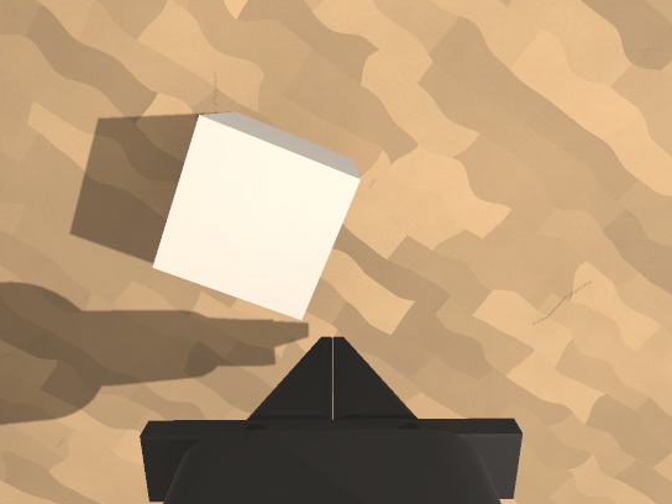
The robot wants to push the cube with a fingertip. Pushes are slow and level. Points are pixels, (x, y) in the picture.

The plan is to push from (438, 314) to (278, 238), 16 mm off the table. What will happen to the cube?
It slides, and turns clockwise by about 30° (seen from above).
